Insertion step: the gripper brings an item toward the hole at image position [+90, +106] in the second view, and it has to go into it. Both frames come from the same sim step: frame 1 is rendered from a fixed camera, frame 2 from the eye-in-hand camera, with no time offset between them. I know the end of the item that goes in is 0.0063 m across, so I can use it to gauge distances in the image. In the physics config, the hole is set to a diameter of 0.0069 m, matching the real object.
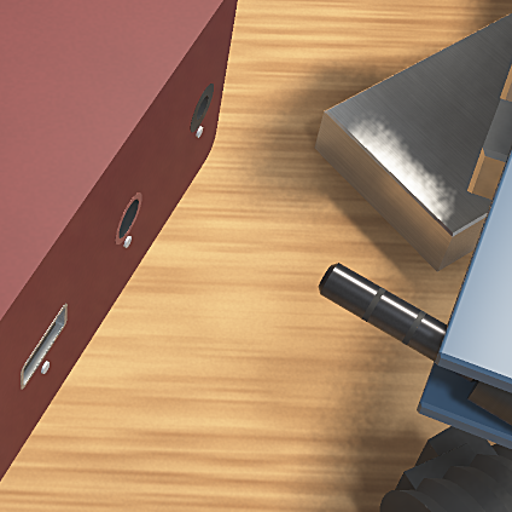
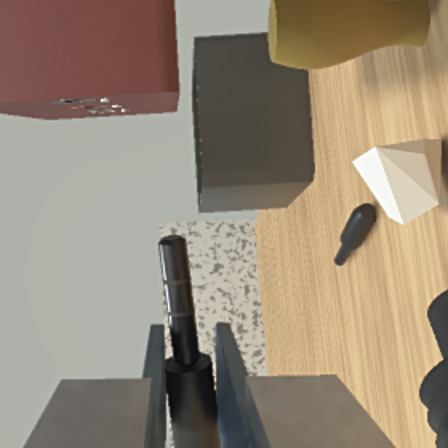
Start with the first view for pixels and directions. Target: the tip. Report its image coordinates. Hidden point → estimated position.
(324, 275)
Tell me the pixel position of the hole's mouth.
(128, 218)
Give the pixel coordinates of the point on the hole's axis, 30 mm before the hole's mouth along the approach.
(302, 296)
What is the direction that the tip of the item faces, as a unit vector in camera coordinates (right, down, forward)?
[-0.82, -0.49, 0.29]
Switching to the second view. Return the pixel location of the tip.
(171, 237)
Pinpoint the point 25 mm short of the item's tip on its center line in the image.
(184, 342)
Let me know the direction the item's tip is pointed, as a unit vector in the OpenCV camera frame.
[-0.12, -0.95, -0.29]
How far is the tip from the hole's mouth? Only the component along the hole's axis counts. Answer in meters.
0.030 m
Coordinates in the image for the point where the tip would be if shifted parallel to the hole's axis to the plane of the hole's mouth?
(163, 98)
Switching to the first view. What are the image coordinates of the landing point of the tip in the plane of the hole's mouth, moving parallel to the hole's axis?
(170, 207)
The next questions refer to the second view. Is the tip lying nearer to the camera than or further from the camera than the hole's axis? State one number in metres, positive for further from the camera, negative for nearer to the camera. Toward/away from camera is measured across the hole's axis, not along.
-0.019
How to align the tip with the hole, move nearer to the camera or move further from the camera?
further
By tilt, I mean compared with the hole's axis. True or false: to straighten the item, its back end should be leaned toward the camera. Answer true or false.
true
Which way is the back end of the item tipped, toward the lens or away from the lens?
Away from the lens
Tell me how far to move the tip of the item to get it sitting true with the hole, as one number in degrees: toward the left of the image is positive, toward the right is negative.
-4°
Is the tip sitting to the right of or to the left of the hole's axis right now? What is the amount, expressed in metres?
0.016 m right
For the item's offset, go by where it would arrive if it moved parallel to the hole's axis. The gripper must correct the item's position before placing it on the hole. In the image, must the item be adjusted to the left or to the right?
To the left
